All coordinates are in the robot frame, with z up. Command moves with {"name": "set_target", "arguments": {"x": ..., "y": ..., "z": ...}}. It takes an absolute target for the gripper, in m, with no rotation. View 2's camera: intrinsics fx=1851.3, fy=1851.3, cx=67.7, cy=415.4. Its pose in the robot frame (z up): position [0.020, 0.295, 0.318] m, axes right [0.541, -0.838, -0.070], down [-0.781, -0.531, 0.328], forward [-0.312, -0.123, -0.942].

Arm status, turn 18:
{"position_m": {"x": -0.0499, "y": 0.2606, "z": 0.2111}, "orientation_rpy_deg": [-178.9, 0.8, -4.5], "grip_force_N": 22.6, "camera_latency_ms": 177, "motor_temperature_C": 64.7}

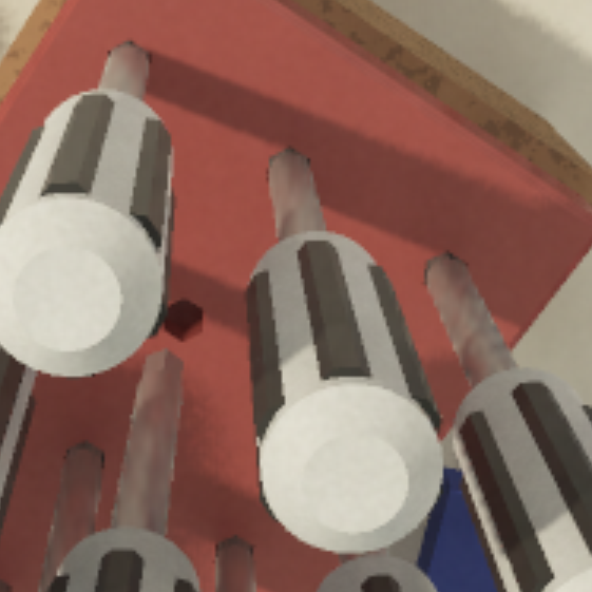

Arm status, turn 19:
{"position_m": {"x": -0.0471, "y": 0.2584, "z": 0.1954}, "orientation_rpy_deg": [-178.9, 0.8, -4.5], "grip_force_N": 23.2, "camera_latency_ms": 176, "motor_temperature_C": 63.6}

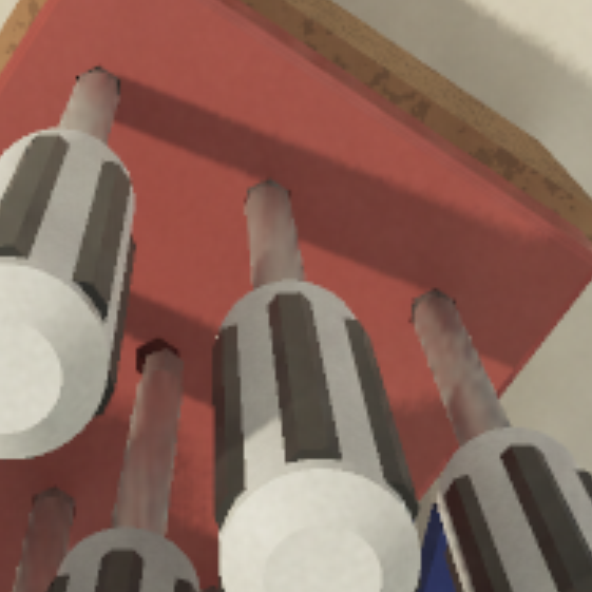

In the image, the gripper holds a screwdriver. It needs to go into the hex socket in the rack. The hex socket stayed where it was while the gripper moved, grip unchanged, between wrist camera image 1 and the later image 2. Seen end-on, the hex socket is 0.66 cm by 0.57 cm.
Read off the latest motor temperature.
63.6 C
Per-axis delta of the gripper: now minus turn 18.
{"x": 0.0028, "y": -0.0022, "z": -0.0157}
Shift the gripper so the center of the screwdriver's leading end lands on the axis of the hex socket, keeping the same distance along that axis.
{"name": "set_target", "arguments": {"x": -0.0471, "y": 0.2595, "z": 0.1954}}
